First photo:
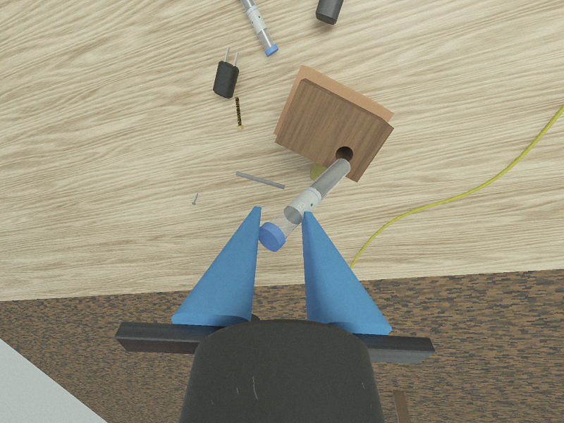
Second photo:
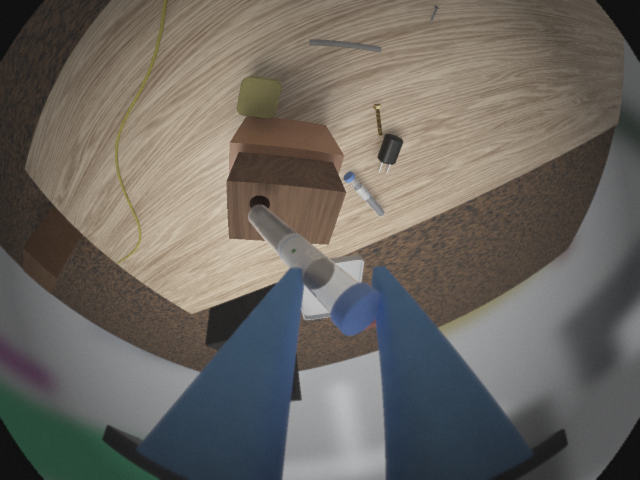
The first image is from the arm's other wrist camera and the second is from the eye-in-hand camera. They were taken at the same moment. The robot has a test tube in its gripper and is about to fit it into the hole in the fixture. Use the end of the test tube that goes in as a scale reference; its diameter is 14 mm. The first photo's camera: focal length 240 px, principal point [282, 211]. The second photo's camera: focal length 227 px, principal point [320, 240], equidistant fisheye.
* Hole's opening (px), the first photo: [344, 154]
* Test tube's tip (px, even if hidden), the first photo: [343, 165]
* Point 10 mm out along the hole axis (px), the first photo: [345, 158]
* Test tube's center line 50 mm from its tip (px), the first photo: [311, 196]
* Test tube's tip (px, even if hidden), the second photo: [258, 214]
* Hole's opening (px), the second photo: [259, 204]
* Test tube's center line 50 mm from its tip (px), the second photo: [292, 248]
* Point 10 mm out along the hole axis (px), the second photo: [258, 212]
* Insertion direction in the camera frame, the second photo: [-0.14, -0.70, 0.71]
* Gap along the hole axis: 17.6 mm
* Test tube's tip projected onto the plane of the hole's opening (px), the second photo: [259, 199]
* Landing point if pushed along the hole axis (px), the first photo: [341, 159]

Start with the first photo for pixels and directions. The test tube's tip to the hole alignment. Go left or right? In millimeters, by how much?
Right, 2.7 mm

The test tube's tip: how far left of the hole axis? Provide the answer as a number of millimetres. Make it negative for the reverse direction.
2.7

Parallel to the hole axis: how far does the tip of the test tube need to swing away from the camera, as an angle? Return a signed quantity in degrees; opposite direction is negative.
1

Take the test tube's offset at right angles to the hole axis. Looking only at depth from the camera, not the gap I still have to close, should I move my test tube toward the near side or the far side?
Toward the near side.

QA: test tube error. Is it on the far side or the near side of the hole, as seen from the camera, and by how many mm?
Far side, 3.2 mm

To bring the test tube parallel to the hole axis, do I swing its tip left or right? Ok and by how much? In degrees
Left, 29°

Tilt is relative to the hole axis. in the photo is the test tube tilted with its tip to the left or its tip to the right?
right

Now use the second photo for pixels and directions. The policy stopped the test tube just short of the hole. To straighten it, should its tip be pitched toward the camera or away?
Its tip should be pitched toward the camera.

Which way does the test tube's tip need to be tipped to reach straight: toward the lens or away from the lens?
Toward the lens, by 21°.

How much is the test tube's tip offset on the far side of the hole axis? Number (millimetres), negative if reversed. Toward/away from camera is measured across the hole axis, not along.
-4.2
